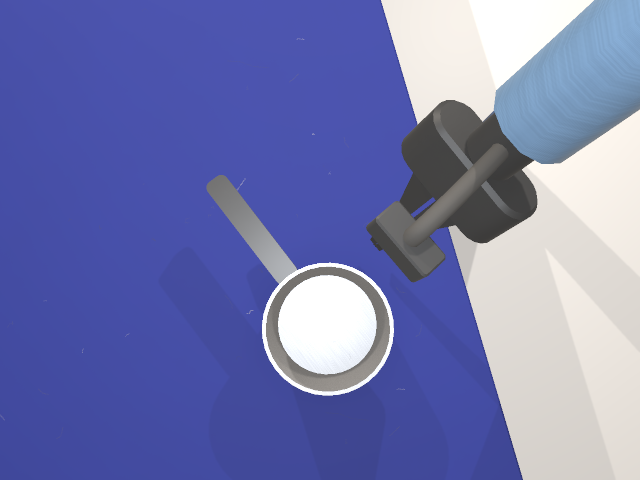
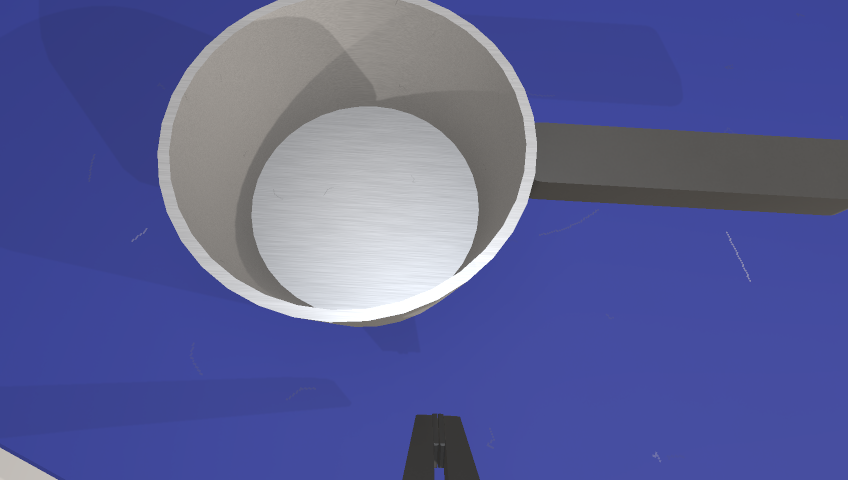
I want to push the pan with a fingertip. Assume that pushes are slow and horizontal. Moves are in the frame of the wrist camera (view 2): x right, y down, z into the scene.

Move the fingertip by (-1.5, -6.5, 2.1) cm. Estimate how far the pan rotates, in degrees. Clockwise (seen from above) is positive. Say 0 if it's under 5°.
0

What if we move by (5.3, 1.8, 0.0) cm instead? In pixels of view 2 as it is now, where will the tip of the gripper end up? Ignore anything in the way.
(591, 477)
